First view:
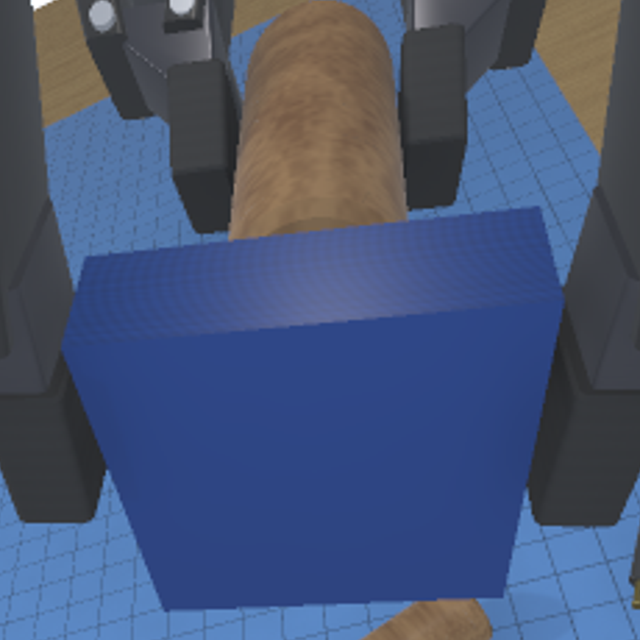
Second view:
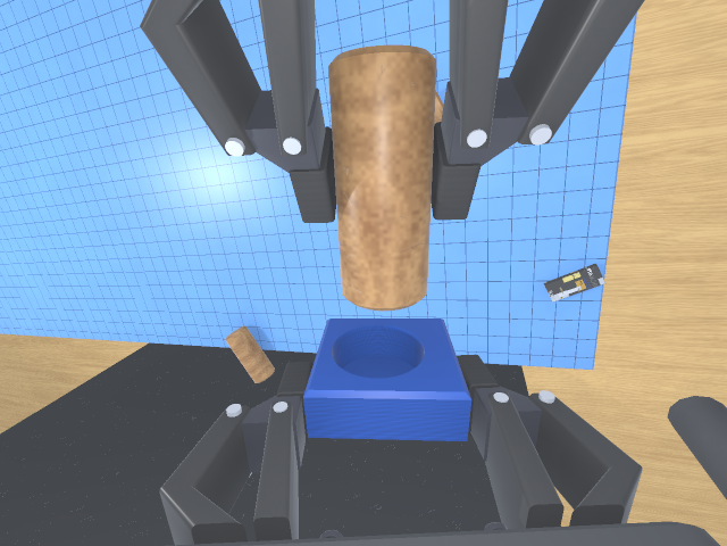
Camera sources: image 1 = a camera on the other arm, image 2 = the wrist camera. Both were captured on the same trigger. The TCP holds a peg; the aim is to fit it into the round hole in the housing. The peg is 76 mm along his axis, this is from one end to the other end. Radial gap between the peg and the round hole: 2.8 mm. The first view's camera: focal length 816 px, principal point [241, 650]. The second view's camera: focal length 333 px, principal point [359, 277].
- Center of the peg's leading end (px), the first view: [317, 299]
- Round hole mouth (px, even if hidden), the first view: [297, 397]
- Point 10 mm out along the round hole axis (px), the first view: [298, 355]
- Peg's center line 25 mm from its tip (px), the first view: [318, 215]
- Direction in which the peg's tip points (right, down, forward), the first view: [-0.05, 0.84, -0.53]
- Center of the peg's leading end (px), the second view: [384, 293]
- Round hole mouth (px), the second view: [377, 348]
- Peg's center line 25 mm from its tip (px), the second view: [383, 228]
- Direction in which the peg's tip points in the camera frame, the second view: [0.04, 0.93, 0.37]
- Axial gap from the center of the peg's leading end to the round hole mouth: 24.1 mm
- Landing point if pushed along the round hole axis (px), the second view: [384, 348]
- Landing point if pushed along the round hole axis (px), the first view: [317, 396]
